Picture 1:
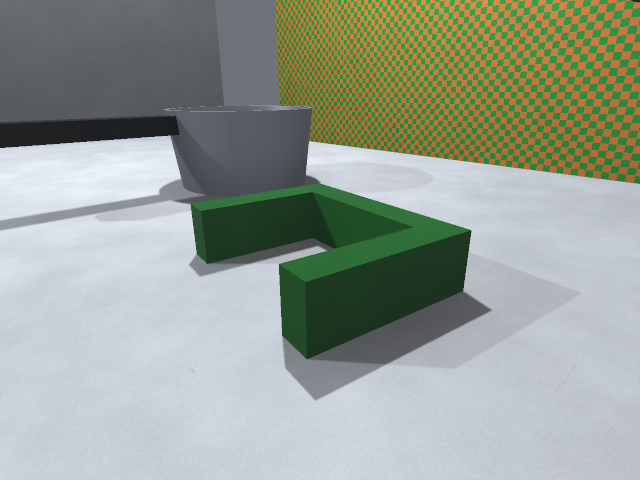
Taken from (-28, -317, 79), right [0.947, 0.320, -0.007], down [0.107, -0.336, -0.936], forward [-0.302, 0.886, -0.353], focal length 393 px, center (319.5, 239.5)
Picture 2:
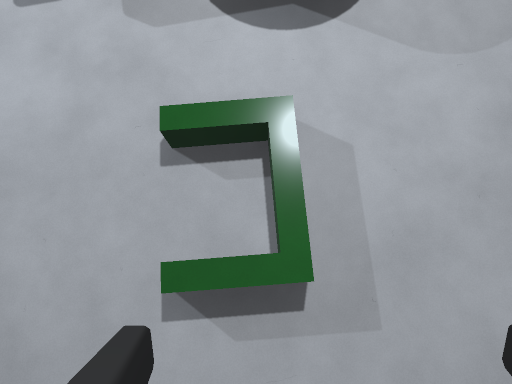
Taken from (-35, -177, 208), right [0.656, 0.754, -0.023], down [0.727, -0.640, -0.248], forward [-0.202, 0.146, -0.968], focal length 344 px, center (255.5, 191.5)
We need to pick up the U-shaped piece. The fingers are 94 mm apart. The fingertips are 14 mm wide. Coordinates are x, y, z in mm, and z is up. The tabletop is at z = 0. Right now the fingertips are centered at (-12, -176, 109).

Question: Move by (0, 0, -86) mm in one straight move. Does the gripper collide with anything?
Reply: No
